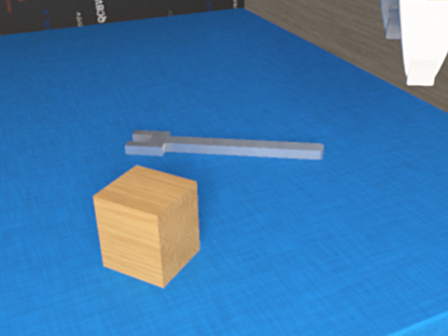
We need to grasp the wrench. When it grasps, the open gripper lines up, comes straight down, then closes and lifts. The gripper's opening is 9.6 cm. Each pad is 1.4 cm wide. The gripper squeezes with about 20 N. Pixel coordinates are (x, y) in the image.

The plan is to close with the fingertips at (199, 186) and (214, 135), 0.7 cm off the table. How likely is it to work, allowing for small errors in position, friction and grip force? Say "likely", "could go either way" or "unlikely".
could go either way
